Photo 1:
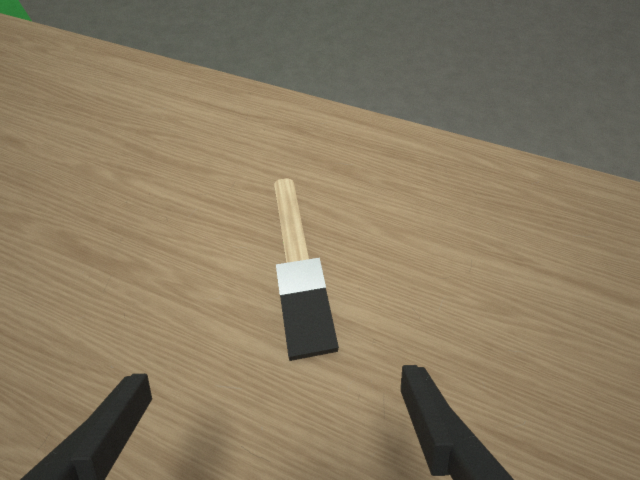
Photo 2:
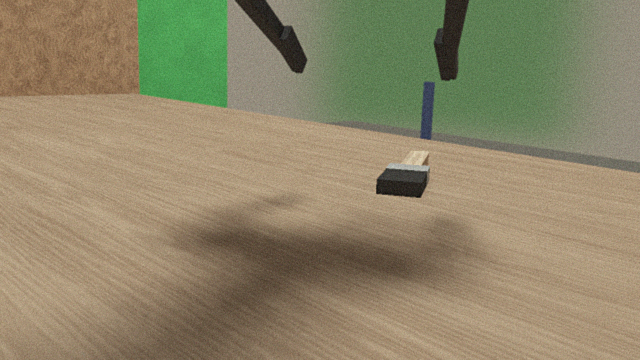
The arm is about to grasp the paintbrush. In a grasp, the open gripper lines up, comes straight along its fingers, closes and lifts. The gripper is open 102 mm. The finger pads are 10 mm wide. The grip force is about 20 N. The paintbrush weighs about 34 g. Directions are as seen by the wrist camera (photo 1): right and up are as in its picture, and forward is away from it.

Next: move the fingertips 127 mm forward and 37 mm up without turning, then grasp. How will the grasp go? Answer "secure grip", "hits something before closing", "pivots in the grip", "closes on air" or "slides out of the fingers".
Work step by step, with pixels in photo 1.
Open fingertips: (232, 268) and (361, 265)
Their height above the table: 9 mm
Way in: clear.
The fingers overlap it by 12 mm from their tips.
Width at the pads: 36 mm
Once gripped, the pads press on it about 5° from head-on.
Weight: about 34 g
Center of mass: (298, 266)
The pads can hold that.
Answer: secure grip

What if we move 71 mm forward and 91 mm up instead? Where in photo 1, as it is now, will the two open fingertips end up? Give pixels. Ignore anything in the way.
(209, 189) and (373, 186)

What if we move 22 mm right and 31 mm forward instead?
(227, 358) and (430, 352)

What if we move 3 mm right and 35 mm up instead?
(157, 299) and (407, 293)
